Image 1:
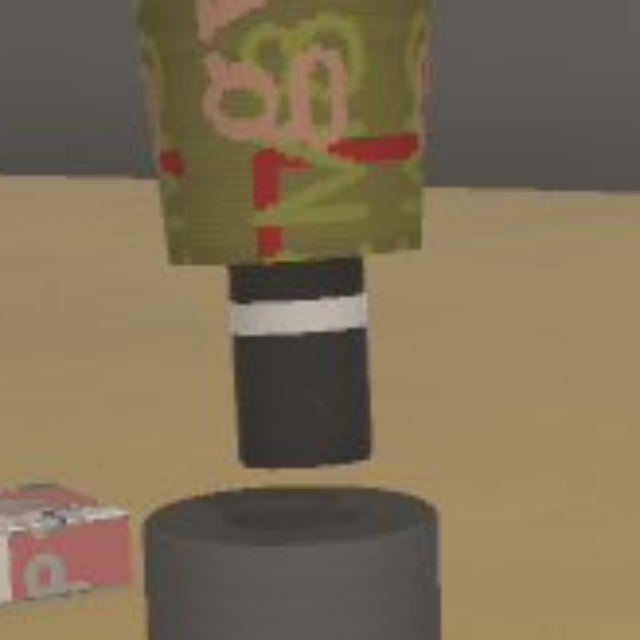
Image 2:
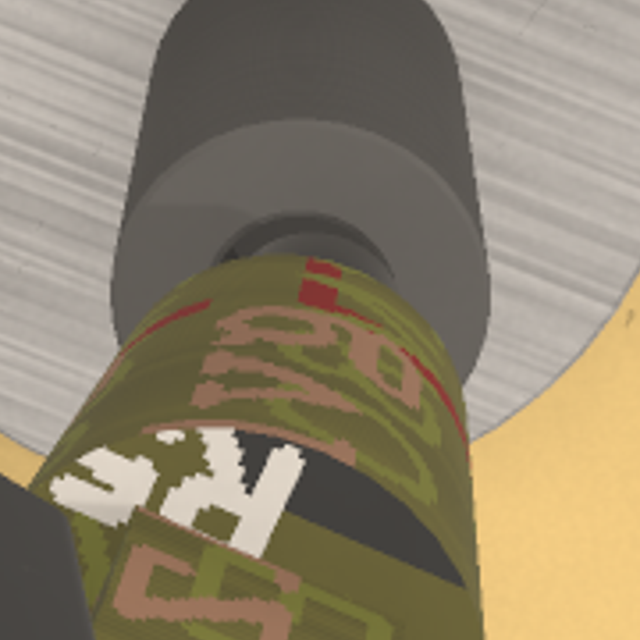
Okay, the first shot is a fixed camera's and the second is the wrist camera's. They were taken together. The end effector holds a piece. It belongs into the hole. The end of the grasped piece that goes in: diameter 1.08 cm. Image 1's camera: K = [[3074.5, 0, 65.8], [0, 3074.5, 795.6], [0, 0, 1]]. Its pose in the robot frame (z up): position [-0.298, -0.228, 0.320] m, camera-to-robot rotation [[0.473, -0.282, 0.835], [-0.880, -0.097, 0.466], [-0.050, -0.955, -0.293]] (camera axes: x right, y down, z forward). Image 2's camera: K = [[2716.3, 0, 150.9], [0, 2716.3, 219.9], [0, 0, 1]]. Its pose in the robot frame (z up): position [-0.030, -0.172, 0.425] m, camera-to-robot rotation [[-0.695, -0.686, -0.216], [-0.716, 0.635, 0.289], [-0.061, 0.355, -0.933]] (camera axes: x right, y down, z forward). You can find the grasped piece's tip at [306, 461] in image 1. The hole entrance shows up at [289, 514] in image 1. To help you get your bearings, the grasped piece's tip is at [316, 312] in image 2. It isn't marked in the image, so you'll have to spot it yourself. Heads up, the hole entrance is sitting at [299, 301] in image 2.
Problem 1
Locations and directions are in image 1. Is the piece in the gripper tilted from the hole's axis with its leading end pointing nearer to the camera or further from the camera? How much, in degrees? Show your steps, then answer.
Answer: If it were straight, the piece would be seen about 79° from end-on
It's seen about 84° from end-on
Its back end leans 84 - 79 = 5° further from the camera, so its leading end points nearer to the camera
Answer: 5 deg nearer
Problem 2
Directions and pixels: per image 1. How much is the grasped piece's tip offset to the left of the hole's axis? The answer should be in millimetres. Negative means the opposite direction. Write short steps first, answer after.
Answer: Leading end at [306, 461], hole at [289, 514]
Gap along the axis ≈ 4.3 mm
Pushed straight in, it lands at [307, 514]
Its miss has a component of 17.9 px to the right
Scale that way ≈ 12.48 px/mm
Offset = 17.9 / 12.48 = 1.4 mm
Answer: -1.4
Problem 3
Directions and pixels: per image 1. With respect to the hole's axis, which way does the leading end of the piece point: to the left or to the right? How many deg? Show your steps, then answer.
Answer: Leading end at [306, 461]
30 mm back along its center line: [285, 76]
If it were straight, that would be at [295, 77]
The difference has a component of 10.2 px to the left
At about 12.95 px/mm, that's 10.2 / 12.95 = 0.8 mm
Its back end leans asin(0.8 / 30) = 2° that way, so its leading end points to the right
Answer: 2 deg right
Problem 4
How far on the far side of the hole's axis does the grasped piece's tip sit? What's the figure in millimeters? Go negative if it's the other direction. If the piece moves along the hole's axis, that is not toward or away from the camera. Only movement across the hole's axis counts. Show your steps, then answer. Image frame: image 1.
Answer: Image 1: leading end at [306, 461], hole at [289, 514]
Image 2: leading end at [316, 312], hole at [299, 301]
Let g be the gap along the axis, d the offset away from image 1's camera, and s the offset to the right in image 1
s ≈ 1.4 mm
In image 1 it looks 4.1 mm out along the axis: 0.98 g + 0.21 d = 4.1
In image 2 it looks 1.0 mm across the axis (right is positive): -0.93 d + 0.36 s = 1.0
Solving: g = 4.3 mm, d = -0.5 mm
Answer: -0.5
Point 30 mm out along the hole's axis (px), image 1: [278, 134]
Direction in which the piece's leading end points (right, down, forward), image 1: [0.07, 0.98, 0.20]
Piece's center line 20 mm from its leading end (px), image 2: [279, 450]
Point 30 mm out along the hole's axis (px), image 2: [293, 522]
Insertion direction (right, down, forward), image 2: [0.06, -0.36, 0.93]
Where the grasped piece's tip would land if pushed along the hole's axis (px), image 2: [316, 285]
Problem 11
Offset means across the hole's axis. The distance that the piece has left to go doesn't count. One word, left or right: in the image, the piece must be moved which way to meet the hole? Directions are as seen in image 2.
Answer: left
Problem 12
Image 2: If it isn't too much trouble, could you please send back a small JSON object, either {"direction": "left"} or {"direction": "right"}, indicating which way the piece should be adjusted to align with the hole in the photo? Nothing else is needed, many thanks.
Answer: {"direction": "left"}
